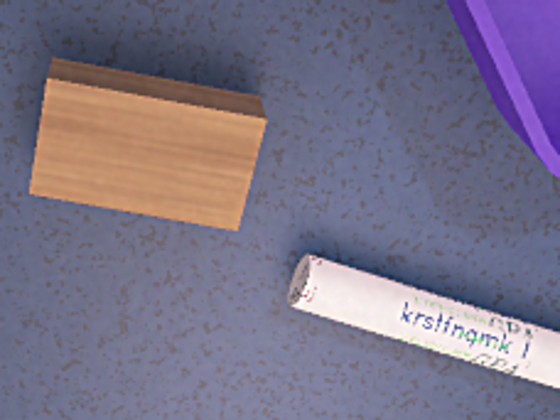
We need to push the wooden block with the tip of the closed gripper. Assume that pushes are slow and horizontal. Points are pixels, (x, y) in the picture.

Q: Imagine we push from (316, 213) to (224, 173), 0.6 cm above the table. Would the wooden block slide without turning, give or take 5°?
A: Yes
